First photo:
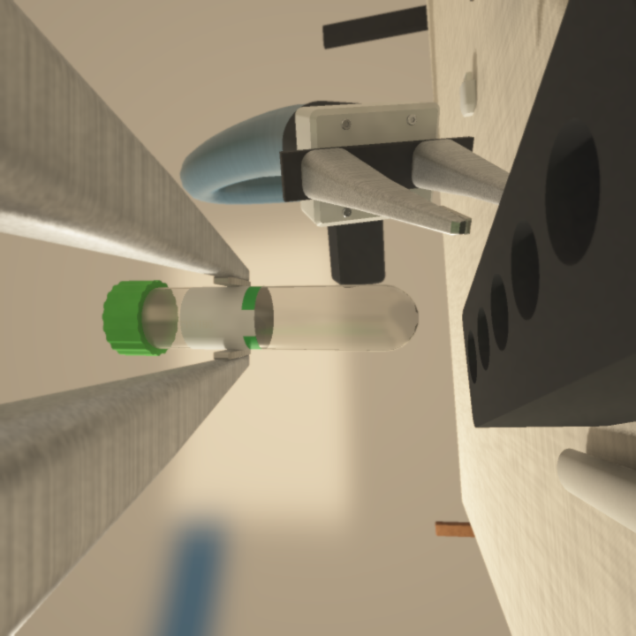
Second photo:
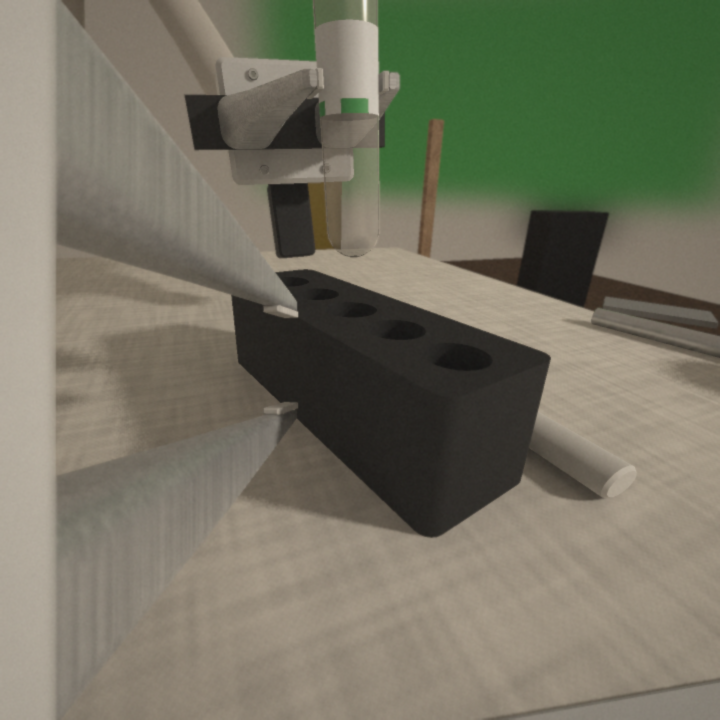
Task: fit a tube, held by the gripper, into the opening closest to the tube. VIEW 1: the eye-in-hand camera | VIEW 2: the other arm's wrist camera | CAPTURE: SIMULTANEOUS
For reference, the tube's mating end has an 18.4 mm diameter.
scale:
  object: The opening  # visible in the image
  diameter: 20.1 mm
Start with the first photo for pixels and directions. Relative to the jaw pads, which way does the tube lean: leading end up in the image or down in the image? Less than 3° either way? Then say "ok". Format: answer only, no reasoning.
ok

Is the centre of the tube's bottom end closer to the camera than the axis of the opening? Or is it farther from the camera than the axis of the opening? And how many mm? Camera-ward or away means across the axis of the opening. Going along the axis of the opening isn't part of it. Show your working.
The first photo: leading end at (418, 317), opening at (498, 312)
The second photo: leading end at (354, 256), opening at (351, 309)
Let g be the gap along the axis, d the offset away from the first photo's camera, and s the offset downward in the first photo
s ≈ 0.3 mm
In the first photo it looks 20.2 mm out along the axis: 0.98 g + 0.2 d = 20.2
In the second photo it looks 18.9 mm out along the axis: 0.96 g - 0.28 d + 0.09 s = 18.9
Solving: g = 20.2 mm, d = 1.9 mm
Answer: farther, 1.9 mm

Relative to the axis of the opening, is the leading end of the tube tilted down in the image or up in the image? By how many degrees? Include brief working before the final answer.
Leading end at (418, 317)
50 mm back along its center line: (242, 317)
If it were straight, that would be at (243, 328)
The difference has a component of 10.7 px up in the image
At about 3.42 px/mm, that's 10.7 / 3.42 = 3.1 mm
Its tail end leans asin(3.1 / 50) = 4° that way, so its leading end points down in the image
Answer: down, 4°

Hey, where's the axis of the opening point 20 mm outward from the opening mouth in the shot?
(419, 316)

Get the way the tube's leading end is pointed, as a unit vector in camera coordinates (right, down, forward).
[0.98, 0.00, -0.19]

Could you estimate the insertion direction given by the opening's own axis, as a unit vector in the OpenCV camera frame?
[0.98, -0.06, -0.19]

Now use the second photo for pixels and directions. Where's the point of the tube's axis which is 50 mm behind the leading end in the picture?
(348, 91)

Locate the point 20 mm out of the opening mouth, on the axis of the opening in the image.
(352, 256)

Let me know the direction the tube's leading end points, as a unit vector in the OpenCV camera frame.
[0.03, 0.91, 0.42]

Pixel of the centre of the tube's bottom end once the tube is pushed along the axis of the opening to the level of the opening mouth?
(353, 310)

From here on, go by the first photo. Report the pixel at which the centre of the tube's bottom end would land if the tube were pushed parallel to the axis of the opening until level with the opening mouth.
(497, 313)

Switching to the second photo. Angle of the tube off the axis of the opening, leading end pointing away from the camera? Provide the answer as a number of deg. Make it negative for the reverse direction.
+1

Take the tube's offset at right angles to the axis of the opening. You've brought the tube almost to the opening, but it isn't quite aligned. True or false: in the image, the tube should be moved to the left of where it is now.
True

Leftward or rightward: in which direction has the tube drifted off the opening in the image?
Rightward
